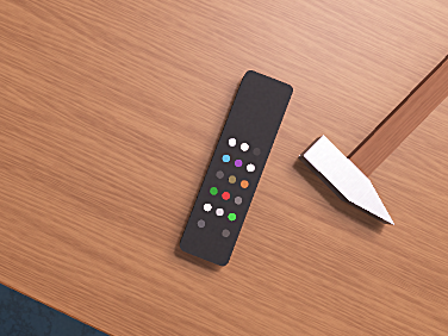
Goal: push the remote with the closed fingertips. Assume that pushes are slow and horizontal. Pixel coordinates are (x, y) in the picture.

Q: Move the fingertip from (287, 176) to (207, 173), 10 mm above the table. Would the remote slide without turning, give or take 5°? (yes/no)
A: no
